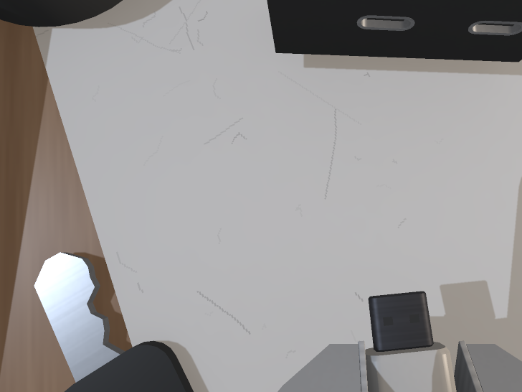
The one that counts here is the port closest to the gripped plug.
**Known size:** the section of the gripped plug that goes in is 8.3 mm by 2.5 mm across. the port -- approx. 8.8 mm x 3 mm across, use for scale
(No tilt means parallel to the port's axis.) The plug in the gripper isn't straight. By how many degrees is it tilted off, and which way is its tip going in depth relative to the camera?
4°, tip away from the camera
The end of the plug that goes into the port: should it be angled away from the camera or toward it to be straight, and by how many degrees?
Toward the camera, 4°
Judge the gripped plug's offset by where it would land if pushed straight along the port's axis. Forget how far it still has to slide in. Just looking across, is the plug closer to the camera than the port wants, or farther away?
closer
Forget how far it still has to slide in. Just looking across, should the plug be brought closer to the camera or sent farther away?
farther away
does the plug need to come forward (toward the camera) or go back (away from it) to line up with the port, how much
back, 1.0 mm
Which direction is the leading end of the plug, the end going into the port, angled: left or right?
left
